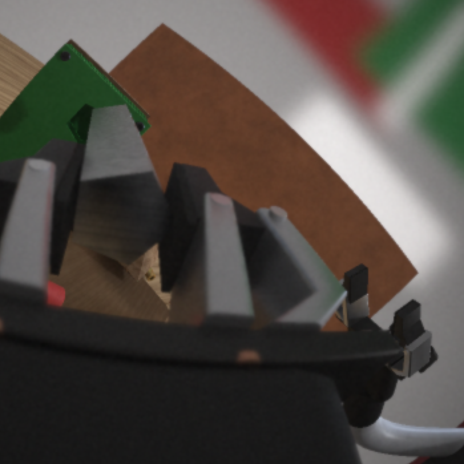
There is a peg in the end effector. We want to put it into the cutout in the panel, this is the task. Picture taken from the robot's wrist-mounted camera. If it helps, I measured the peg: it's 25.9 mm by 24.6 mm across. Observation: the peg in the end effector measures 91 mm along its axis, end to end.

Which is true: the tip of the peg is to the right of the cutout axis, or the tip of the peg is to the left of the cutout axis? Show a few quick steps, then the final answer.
Tip at (112, 128), cutout at (90, 127)
Gap along the axis ≈ 37.1 mm
Pushed straight in, it lands at (110, 114)
Its miss has a component of 21.2 px to the right
Scale that way ≈ 1.68 px/mm
Offset = 21.2 / 1.68 = 12.6 mm
Final answer: right

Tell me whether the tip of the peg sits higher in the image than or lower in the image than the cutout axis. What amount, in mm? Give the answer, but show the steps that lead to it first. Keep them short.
Tip at (112, 128), cutout at (90, 127)
Gap along the axis ≈ 37.1 mm
Pushed straight in, it lands at (110, 114)
Its miss has a component of 12.1 px toward the top of the picture
Scale that way ≈ 1.63 px/mm
Offset = 12.1 / 1.63 = 7.4 mm
Final answer: higher, 7.4 mm
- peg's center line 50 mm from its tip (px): (116, 161)
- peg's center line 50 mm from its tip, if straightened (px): (116, 161)
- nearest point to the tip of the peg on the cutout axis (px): (87, 144)
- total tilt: 0°
